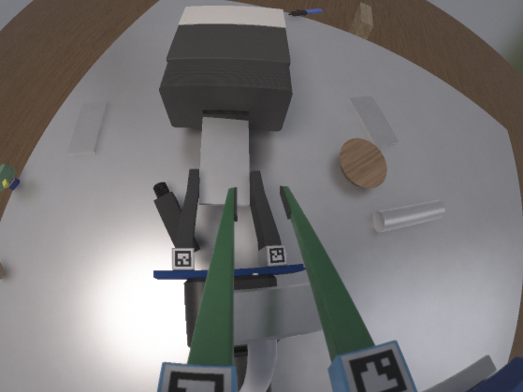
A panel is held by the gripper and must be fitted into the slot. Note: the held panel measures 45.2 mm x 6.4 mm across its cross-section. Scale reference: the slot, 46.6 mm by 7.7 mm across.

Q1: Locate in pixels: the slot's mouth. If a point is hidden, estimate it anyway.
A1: [225, 112]

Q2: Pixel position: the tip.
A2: [225, 120]

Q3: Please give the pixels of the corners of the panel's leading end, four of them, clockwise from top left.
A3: [203, 116], [248, 120], [247, 123], [202, 119]

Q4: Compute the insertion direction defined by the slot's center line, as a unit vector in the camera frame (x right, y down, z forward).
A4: [0.03, -0.94, 0.34]

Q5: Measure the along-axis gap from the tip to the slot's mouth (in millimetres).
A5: 7 mm

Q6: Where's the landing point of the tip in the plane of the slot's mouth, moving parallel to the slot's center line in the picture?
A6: [226, 114]

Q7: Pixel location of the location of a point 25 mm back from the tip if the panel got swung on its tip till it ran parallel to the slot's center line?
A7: [223, 141]

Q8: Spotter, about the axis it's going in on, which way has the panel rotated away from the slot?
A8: Clockwise

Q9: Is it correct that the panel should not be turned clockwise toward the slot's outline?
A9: Yes

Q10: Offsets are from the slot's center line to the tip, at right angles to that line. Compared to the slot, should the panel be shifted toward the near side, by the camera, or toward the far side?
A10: Toward the near side, 3 mm.

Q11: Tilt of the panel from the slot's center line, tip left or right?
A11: left

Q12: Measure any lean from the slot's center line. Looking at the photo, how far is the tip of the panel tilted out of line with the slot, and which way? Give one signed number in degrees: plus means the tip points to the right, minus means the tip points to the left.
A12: -3°

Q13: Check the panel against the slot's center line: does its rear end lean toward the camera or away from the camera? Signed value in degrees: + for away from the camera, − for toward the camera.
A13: 6

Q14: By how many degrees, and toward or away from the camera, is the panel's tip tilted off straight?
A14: 6 degrees, toward the camera.

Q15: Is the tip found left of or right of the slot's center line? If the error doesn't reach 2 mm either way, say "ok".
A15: ok
